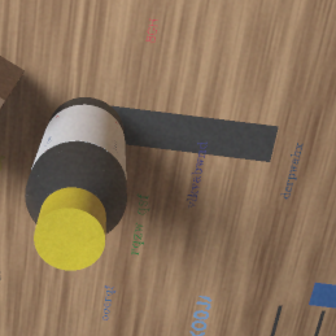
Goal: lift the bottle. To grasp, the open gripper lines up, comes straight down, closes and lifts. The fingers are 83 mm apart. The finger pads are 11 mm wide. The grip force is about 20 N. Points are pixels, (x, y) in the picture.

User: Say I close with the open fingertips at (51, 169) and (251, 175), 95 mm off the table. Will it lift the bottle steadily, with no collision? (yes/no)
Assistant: no
